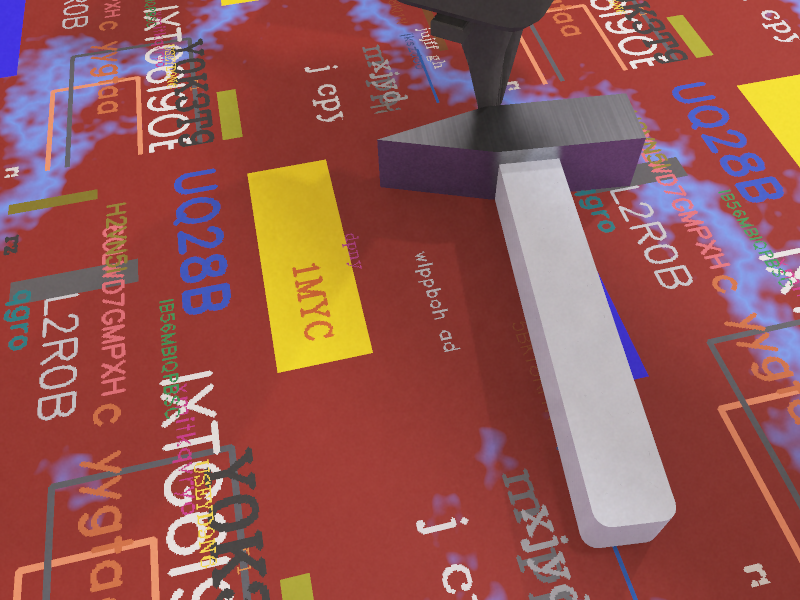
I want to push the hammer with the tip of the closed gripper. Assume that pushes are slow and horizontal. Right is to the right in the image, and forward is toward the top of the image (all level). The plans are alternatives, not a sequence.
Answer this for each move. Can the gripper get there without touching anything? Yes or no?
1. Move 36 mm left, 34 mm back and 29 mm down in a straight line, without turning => No
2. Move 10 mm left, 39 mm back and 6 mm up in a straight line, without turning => No
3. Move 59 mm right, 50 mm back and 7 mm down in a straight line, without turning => No
